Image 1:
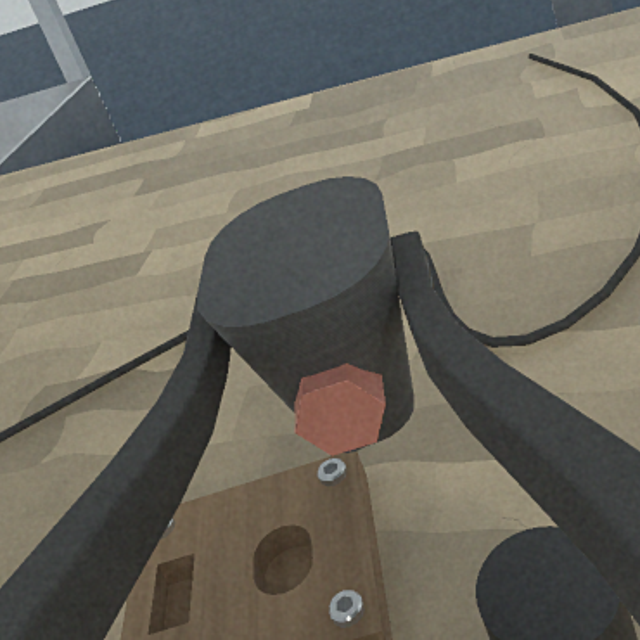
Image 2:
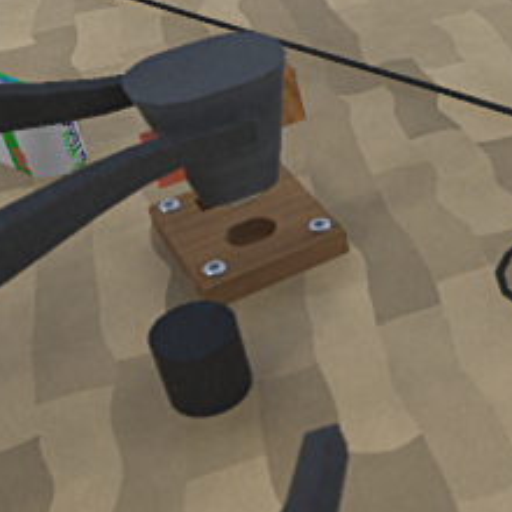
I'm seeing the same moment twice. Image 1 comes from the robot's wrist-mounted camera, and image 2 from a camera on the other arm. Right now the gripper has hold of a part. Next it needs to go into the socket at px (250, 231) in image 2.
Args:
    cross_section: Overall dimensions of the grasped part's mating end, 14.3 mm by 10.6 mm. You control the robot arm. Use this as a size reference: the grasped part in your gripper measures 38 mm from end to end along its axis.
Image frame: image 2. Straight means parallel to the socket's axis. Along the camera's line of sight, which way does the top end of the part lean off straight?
Away from the camera
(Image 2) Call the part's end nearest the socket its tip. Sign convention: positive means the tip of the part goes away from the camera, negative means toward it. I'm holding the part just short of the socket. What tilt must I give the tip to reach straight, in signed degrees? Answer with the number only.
2.1
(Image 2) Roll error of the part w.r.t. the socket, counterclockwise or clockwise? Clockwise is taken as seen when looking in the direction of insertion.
clockwise
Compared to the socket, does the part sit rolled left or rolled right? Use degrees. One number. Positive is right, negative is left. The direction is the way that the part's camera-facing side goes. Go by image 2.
-3.1
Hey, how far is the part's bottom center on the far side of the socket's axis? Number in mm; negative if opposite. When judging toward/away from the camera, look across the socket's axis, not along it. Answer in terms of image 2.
-27.7
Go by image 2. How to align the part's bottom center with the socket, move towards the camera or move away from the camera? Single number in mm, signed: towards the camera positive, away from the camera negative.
-27.7
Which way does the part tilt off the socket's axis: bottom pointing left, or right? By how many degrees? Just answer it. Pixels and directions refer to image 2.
right, 1.4°
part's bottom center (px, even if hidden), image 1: (376, 427)
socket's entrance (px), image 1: (282, 558)
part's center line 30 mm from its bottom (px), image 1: (311, 286)
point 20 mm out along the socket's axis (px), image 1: (245, 481)
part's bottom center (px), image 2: (243, 202)
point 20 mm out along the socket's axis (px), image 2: (235, 174)
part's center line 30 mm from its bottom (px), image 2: (213, 97)
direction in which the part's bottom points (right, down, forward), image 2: [0.11, 0.80, 0.59]
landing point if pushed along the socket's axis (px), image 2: (265, 288)
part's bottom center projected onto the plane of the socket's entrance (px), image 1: (423, 546)
